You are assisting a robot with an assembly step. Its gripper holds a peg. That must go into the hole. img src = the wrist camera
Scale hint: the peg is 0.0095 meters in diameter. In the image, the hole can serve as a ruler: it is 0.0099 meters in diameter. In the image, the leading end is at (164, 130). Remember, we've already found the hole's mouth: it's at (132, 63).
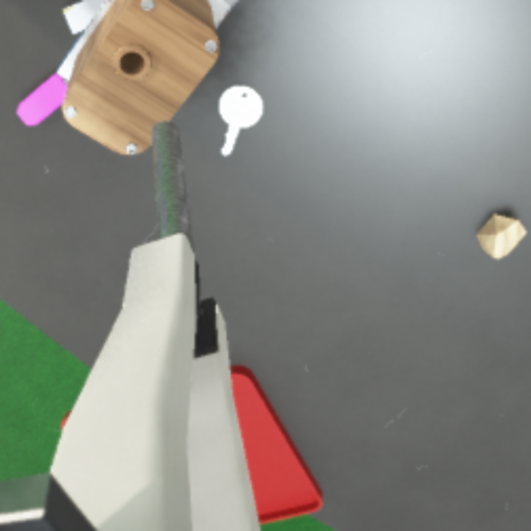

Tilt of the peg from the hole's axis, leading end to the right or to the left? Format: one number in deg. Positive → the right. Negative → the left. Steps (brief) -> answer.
Leading end at (164, 130)
30 mm back along its center line: (170, 189)
If it were straight, that would be at (165, 177)
The difference has a component of 5.8 px to the right
At about 3.29 px/mm, that's 5.8 / 3.29 = 1.8 mm
Its rear end leans asin(1.8 / 30) = 3° that way, so its leading end points to the left
=> -3
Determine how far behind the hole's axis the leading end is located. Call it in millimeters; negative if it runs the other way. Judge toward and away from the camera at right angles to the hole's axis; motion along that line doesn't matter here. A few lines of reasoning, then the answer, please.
Leading end at (164, 130), hole at (132, 63)
Gap along the axis ≈ 40.9 mm
Pushed straight in, it lands at (164, 81)
Its miss has a component of 17.0 px away from the viewer
Scale that way ≈ 2.37 px/mm
Offset = 17.0 / 2.37 = 7.2 mm
=> 7.2
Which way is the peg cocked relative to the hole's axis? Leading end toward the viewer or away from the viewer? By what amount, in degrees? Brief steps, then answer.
Leading end at (164, 130)
30 mm back along its center line: (170, 189)
If it were straight, that would be at (165, 177)
The difference has a component of 12.1 px away from the viewer
At about 2.78 px/mm, that's 12.1 / 2.78 = 4.4 mm
Its rear end leans asin(4.4 / 30) = 8° that way, so its leading end points toward the viewer
=> Toward, 8 deg
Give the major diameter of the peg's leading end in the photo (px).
23 px
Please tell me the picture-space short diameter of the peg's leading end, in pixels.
18 px
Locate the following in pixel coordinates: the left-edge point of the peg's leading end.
(153, 130)
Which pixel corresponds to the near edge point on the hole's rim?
(132, 51)
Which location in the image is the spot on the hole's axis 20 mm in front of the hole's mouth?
(130, 84)
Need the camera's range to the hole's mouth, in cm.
27.7 cm
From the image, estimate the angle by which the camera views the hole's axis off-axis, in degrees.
23 deg
